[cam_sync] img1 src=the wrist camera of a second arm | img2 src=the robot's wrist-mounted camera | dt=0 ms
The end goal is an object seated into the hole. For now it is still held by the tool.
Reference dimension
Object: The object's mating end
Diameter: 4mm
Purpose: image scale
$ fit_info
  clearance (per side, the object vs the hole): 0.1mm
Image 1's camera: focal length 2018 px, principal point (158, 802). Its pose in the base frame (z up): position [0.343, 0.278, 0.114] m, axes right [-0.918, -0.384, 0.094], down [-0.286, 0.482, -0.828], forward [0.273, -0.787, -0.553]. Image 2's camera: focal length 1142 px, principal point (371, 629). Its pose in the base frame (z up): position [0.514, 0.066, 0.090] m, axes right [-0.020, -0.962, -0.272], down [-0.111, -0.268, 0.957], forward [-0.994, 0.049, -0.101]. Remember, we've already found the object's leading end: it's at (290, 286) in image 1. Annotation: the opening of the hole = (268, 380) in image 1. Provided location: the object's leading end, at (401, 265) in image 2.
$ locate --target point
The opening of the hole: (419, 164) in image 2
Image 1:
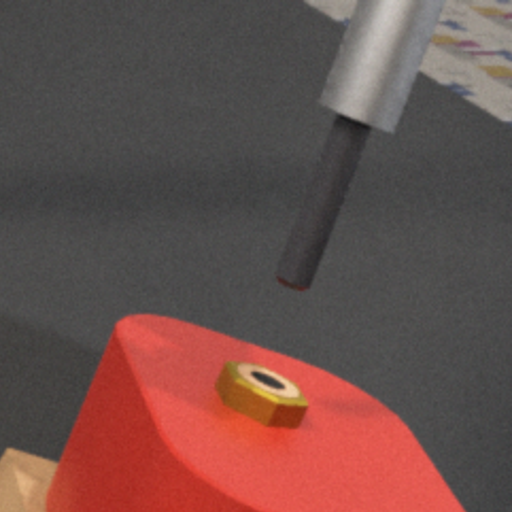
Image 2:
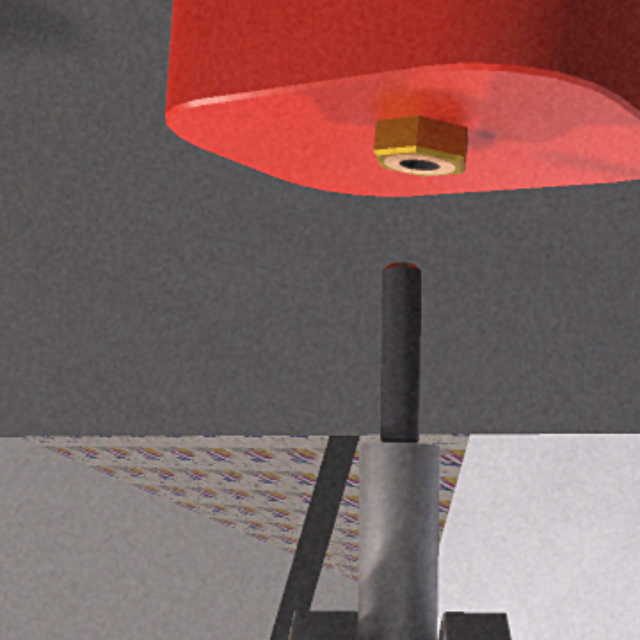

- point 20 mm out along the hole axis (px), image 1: (347, 207)
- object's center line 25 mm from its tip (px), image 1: (383, 48)
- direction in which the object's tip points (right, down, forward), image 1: [-0.35, 0.86, 0.37]
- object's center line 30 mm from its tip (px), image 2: (398, 564)
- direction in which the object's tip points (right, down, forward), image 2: [0.01, -1.00, -0.07]
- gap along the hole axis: 10.3 mm
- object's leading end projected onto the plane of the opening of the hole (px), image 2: (412, 158)
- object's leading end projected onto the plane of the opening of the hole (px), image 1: (250, 373)
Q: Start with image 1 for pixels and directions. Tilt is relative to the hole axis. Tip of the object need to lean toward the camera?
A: No
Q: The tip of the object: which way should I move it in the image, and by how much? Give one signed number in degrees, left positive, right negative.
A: 3°
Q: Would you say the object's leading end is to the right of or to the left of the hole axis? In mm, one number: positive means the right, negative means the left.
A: -2.0
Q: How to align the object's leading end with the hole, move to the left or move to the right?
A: right
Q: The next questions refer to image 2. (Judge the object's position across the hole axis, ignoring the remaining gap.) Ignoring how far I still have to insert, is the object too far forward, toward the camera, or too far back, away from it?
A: It's too far forward.
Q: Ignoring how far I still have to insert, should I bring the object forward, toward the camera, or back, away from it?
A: I should bring it back.
